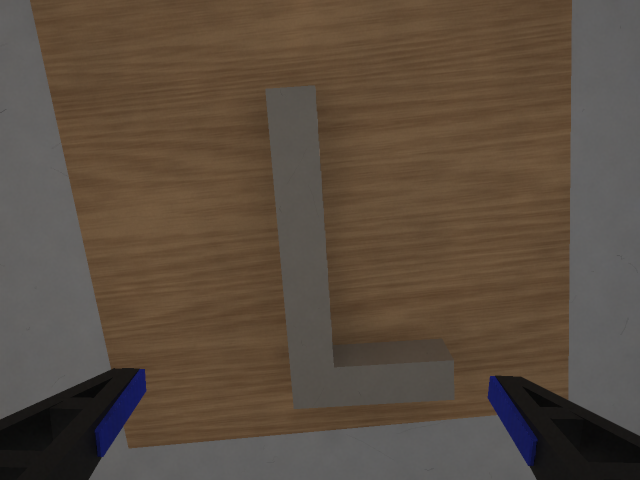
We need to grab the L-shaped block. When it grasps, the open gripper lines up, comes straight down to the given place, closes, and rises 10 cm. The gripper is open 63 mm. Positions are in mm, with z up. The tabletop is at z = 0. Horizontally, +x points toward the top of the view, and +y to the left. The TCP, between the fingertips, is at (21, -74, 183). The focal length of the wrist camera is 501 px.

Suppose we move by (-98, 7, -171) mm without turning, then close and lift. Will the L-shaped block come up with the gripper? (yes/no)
no

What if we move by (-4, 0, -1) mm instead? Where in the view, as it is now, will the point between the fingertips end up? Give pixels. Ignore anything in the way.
(317, 401)

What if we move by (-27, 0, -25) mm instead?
(318, 430)
